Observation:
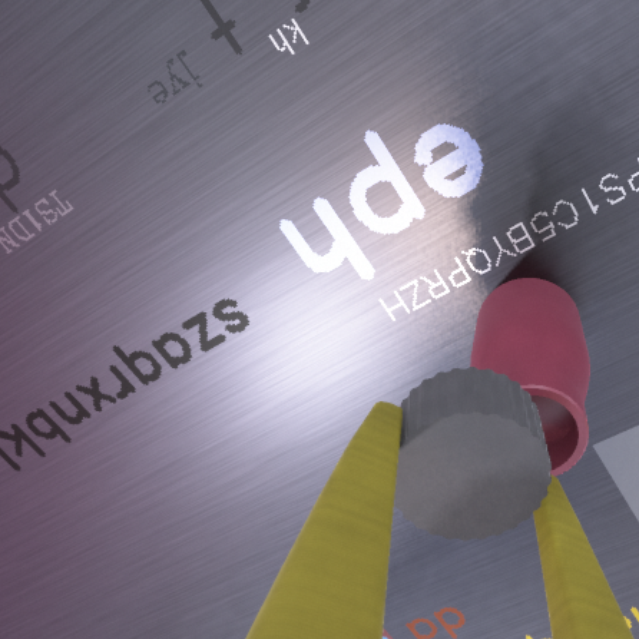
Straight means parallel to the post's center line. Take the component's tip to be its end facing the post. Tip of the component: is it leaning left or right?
Left.
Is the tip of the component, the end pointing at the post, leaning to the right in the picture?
No
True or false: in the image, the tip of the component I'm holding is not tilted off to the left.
False
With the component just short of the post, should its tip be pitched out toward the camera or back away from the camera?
Back away from the camera
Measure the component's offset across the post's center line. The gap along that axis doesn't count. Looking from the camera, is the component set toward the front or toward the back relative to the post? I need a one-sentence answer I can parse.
It is set toward the front.
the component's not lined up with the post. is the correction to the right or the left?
to the right
